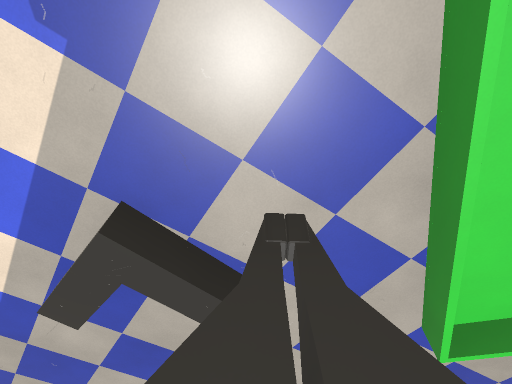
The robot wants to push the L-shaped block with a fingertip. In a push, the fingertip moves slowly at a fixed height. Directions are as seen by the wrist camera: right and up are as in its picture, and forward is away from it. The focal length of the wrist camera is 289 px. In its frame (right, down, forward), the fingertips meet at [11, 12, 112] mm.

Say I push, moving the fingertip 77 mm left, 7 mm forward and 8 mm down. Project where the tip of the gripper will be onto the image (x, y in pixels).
[95, 239]

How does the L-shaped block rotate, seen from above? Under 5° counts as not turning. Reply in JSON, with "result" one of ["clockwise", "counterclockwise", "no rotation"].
{"result": "counterclockwise"}

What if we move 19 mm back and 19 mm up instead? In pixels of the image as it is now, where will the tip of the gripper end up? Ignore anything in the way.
[289, 169]

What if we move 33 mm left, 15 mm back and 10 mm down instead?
[190, 258]

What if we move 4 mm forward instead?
[282, 221]
